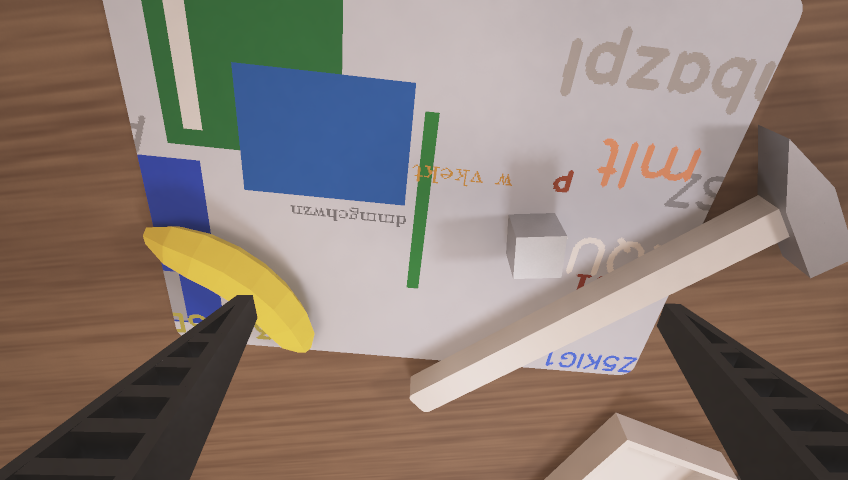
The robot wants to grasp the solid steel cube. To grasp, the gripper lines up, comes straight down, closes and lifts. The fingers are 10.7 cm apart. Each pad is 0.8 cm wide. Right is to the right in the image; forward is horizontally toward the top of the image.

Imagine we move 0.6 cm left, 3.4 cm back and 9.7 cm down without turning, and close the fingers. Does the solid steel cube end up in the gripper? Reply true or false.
false
